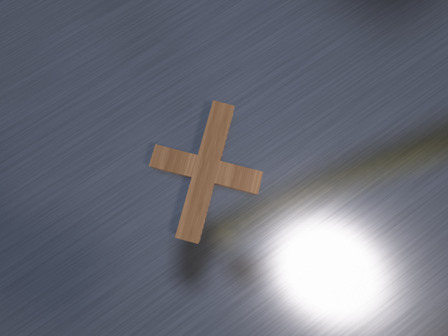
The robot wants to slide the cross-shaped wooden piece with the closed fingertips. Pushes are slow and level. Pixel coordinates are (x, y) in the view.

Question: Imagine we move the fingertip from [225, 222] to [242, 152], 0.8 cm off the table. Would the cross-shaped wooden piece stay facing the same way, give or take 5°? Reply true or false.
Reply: false
